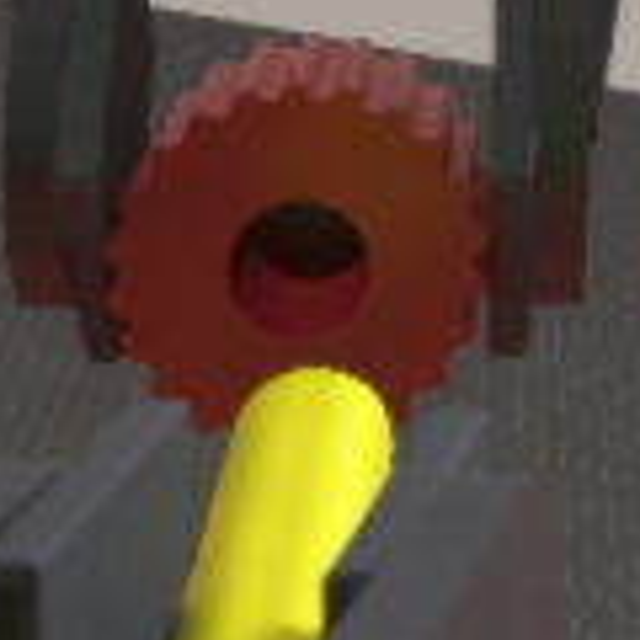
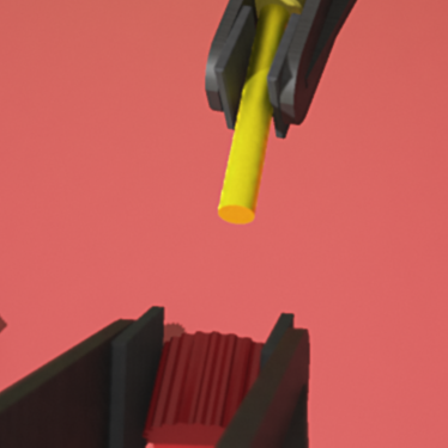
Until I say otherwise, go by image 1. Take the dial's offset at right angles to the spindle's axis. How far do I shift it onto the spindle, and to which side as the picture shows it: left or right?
2.4 mm to the right
